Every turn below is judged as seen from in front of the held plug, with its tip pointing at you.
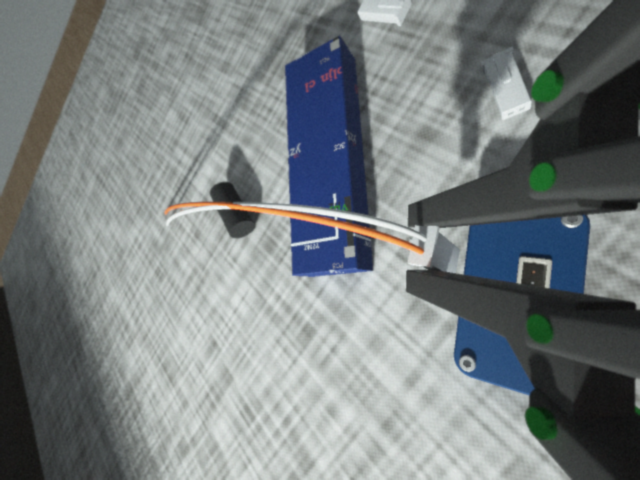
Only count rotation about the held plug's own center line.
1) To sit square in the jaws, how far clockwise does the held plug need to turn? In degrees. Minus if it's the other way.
6
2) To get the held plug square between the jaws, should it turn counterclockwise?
No
